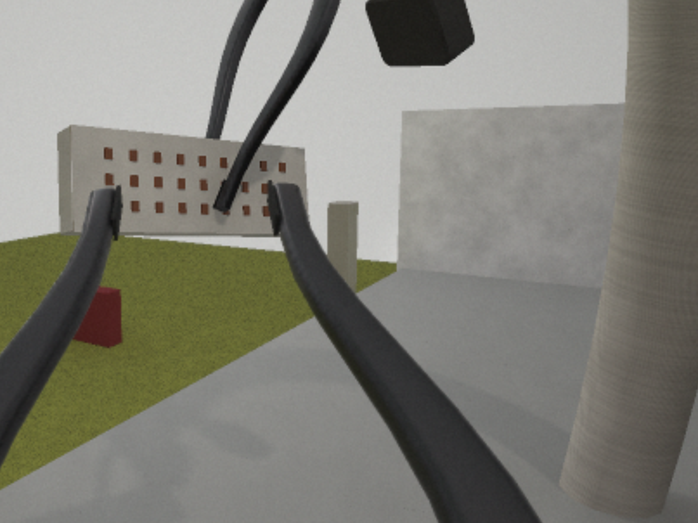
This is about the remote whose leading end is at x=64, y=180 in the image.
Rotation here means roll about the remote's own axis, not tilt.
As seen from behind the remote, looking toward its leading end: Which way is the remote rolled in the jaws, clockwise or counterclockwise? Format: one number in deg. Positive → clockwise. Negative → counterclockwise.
17

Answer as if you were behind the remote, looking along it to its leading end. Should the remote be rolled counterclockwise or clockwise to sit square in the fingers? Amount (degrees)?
counterclockwise, 17°

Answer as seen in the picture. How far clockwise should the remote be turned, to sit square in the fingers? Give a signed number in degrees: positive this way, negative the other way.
17

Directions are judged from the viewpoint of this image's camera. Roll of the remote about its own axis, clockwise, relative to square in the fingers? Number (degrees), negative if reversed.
-17
